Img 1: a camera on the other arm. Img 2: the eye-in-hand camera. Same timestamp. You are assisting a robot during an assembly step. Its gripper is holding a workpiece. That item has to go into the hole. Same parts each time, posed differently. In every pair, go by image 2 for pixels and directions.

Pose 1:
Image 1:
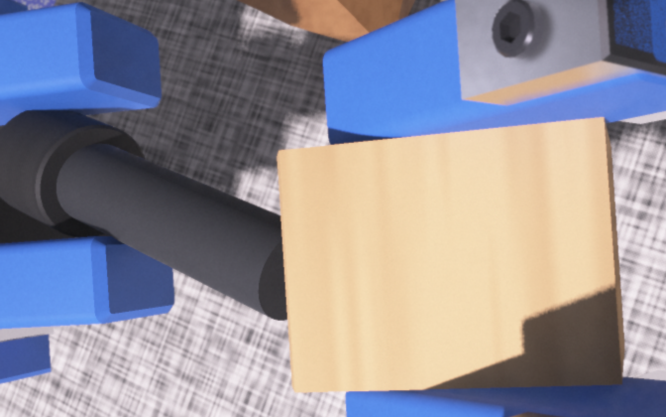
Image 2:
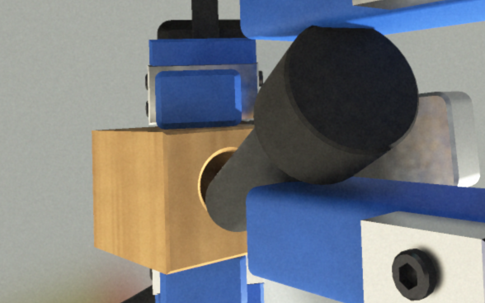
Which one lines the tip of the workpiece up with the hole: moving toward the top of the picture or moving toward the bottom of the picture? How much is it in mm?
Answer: 3 mm up

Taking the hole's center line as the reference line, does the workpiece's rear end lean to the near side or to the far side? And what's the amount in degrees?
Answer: 21° to the near side

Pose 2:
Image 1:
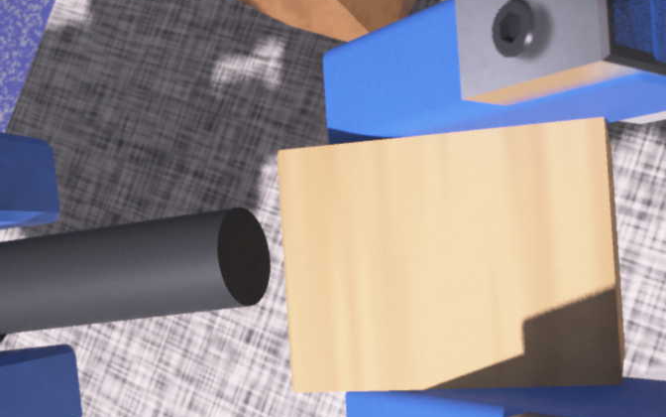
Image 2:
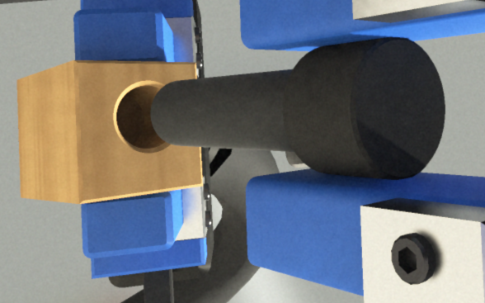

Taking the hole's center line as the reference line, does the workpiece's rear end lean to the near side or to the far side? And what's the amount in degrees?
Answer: 0°

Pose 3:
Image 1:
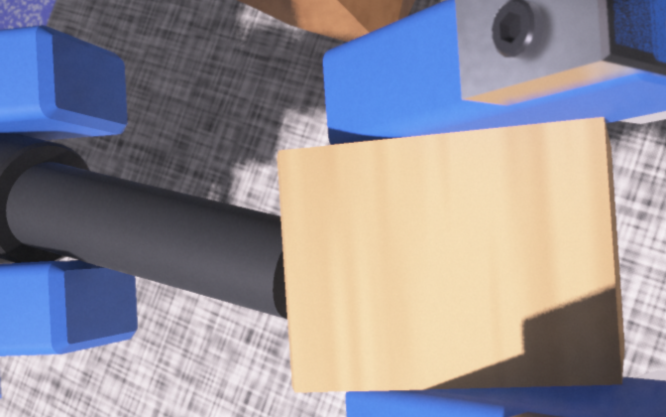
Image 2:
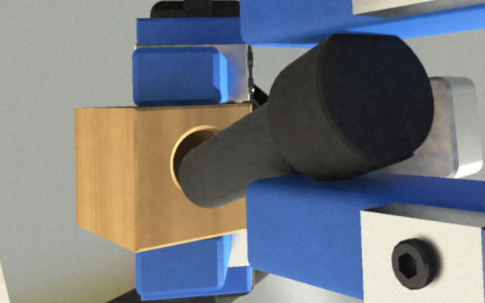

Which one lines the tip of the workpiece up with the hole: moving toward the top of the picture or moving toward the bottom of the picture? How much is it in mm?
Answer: 3 mm up

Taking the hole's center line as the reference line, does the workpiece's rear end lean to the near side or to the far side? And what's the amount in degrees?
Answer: 9° to the near side

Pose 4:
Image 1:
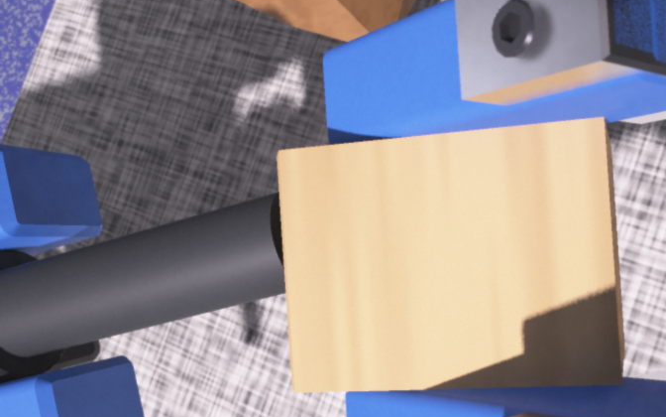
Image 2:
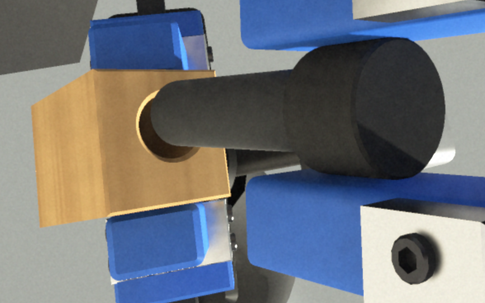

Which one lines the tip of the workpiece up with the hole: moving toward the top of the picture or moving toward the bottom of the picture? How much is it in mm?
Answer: 2 mm down

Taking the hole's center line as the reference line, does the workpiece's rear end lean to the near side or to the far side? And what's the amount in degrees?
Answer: 3° to the near side
